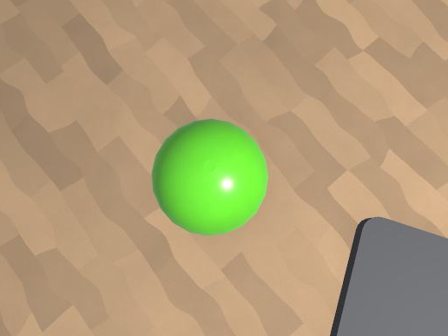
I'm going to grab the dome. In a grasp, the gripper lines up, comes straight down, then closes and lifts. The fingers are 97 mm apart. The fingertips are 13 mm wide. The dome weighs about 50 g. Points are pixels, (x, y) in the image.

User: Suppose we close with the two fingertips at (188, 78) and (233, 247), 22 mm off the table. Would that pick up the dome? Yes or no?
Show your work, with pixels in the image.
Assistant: Way in: clear.
The fingers overlap it by 13 mm from their tips.
They meet a corner or a slope.
That's too steep for friction to hold.
Answer: No
